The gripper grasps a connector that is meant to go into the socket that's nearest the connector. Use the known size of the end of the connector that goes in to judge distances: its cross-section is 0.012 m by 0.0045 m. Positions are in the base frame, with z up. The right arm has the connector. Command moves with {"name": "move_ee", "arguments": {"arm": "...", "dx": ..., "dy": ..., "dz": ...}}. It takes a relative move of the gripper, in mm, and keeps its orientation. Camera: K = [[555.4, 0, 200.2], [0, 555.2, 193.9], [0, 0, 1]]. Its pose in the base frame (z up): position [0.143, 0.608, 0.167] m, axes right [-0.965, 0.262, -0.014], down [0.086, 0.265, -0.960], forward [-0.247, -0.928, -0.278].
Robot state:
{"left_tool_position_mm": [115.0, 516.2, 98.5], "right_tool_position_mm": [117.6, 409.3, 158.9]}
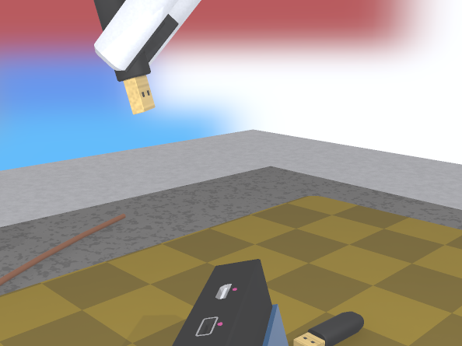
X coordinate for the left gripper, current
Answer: 115.0 mm

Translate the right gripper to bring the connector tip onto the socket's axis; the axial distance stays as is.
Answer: {"name": "move_ee", "arguments": {"arm": "right", "dx": 0.0, "dy": 0.0, "dz": 0.0}}
